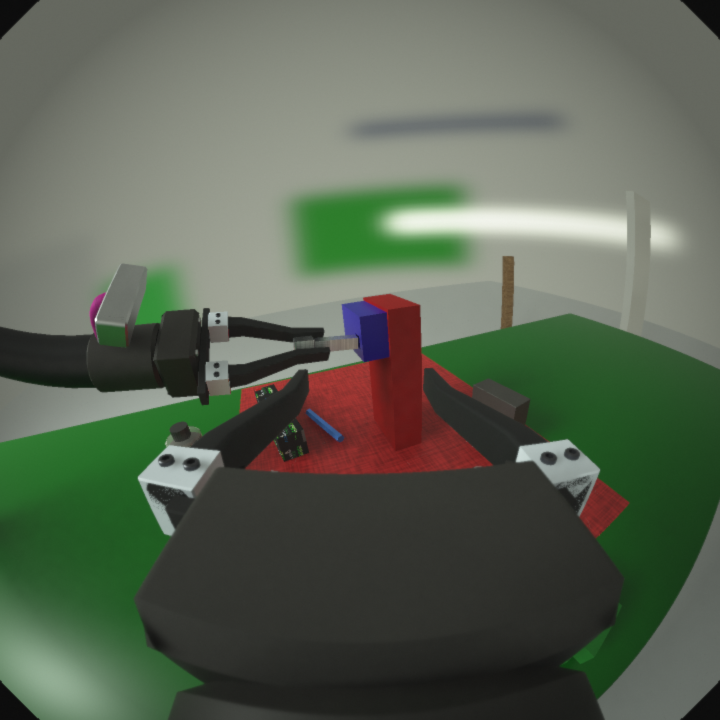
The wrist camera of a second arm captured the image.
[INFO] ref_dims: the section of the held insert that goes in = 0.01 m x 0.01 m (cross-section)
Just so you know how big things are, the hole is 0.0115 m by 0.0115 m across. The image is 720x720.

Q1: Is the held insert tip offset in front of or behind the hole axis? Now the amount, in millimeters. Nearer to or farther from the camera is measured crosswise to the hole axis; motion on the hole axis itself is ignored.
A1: Hard to tell from this view: probably between 8.0 mm in front and 8.0 mm behind. A closer look or another angle would help.
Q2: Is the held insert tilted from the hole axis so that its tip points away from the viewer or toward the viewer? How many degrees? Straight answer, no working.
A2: Away, 2°
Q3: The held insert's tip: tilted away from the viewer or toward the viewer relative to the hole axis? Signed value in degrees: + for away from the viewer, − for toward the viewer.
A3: 2
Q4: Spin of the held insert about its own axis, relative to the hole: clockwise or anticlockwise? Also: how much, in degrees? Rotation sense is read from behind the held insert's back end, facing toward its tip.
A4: Can't tell exactly from this view: probably between 6° clockwise and 35° anticlockwise. A closer look or another angle would help.
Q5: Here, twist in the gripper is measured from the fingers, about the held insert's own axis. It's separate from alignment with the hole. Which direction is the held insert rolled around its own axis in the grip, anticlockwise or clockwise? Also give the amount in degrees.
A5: Unclear from this view: probably between 24° anticlockwise and 65° anticlockwise. I'd look again from closer, or from another side.
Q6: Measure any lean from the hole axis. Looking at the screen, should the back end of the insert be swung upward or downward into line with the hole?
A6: downward
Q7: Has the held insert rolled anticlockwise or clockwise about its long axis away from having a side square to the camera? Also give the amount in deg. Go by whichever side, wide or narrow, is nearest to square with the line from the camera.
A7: Can't tell exactly from this view: somewhere between 39° clockwise and 2° anticlockwise. A closer look or another angle would help.
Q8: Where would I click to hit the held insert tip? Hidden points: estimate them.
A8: (356, 341)
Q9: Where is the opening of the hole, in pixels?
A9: (357, 341)
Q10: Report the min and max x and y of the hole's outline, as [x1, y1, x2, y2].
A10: [355, 333, 360, 349]
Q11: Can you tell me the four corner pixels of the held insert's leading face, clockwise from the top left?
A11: (354, 334), (358, 337), (358, 348), (354, 345)
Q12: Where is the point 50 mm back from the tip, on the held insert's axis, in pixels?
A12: (299, 346)
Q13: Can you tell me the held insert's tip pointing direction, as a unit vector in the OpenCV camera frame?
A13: [0.95, -0.10, 0.28]
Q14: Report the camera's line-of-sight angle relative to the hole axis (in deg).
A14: 76°
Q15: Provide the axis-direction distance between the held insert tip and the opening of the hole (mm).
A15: 2.3 mm
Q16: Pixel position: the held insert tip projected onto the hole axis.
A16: (355, 341)
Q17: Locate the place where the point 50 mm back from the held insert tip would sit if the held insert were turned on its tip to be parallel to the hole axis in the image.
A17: (299, 352)
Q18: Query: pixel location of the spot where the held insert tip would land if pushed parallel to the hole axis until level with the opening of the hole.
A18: (358, 341)
